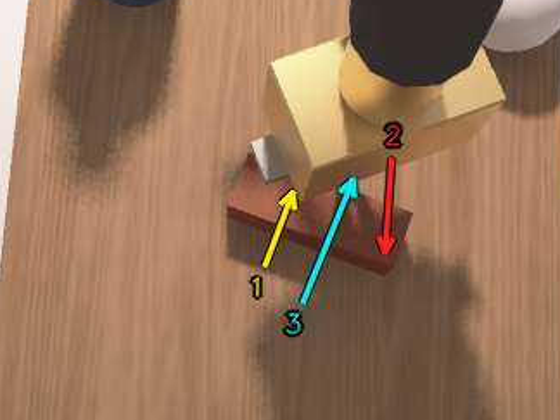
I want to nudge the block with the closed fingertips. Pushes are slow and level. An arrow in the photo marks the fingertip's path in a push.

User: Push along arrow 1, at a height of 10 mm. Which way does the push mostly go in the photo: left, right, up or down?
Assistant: up

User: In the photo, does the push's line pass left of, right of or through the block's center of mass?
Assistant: Left of it

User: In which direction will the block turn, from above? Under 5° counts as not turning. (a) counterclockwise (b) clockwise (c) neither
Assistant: b
